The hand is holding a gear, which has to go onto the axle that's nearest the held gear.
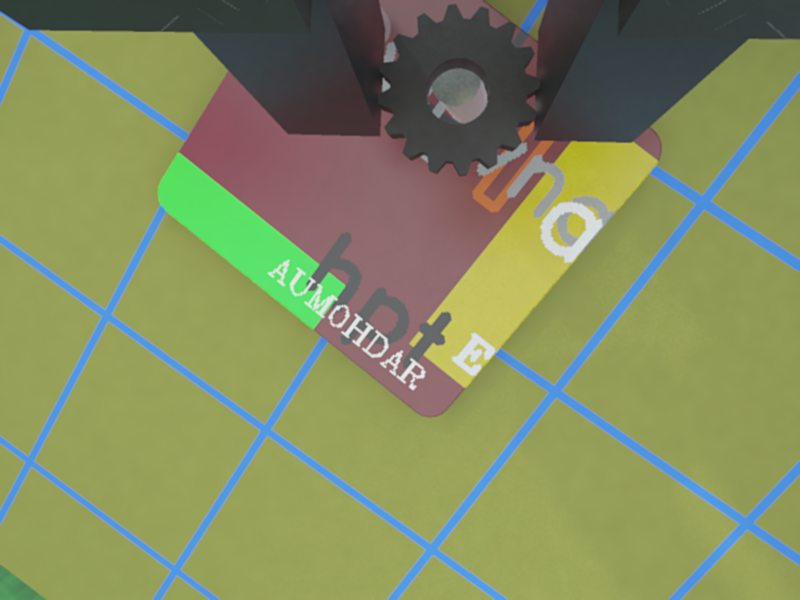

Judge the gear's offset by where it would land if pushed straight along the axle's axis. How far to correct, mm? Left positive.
1.0 mm
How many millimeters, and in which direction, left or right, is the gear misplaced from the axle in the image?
1.0 mm, right
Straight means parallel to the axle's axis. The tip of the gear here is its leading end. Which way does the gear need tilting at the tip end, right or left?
Right
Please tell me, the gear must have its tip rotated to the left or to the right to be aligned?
To the right.
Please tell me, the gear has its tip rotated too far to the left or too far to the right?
Too far to the left.
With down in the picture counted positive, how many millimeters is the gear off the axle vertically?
3.9 mm
